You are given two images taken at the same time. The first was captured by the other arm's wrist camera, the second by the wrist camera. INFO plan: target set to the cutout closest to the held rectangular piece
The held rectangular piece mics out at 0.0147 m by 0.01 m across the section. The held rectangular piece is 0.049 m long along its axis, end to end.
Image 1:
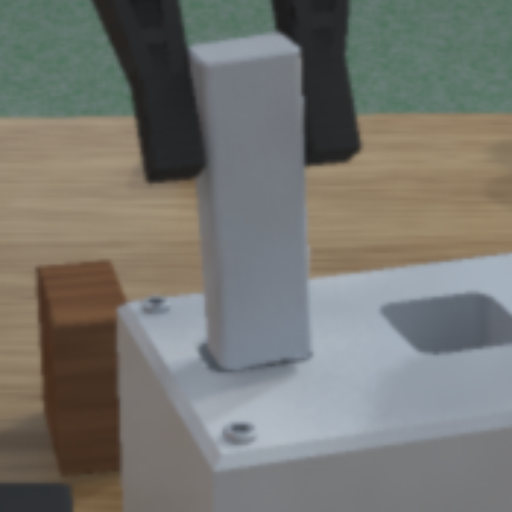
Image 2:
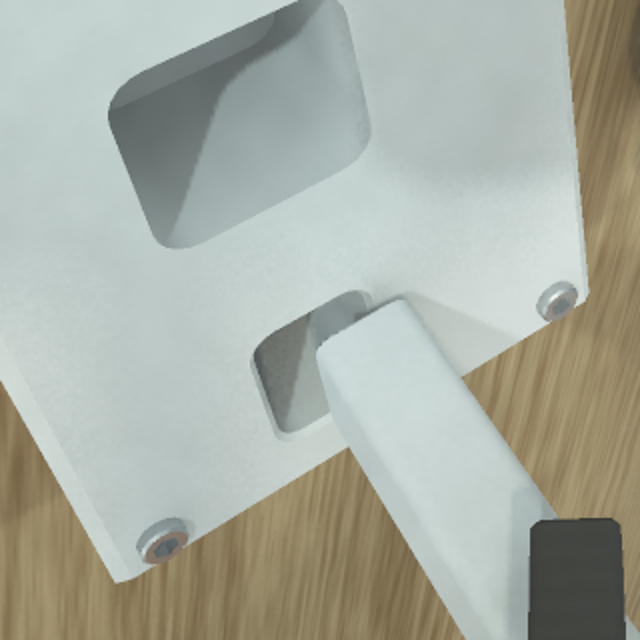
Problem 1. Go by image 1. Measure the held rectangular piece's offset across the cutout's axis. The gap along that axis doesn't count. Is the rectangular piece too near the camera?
Yes
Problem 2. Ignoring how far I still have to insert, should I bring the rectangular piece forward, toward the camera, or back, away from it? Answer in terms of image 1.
I should bring it back.
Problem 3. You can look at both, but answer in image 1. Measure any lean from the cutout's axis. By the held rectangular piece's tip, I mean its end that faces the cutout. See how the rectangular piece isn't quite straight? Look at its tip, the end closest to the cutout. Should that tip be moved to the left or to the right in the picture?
Left
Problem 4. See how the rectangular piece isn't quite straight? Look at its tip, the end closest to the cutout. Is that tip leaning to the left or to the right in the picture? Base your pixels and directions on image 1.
Right
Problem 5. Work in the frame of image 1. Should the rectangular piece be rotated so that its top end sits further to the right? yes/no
yes
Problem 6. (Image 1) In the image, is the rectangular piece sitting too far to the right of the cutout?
Yes
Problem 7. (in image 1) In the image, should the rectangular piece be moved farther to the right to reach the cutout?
No
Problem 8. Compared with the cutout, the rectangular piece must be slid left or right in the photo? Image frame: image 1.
Left
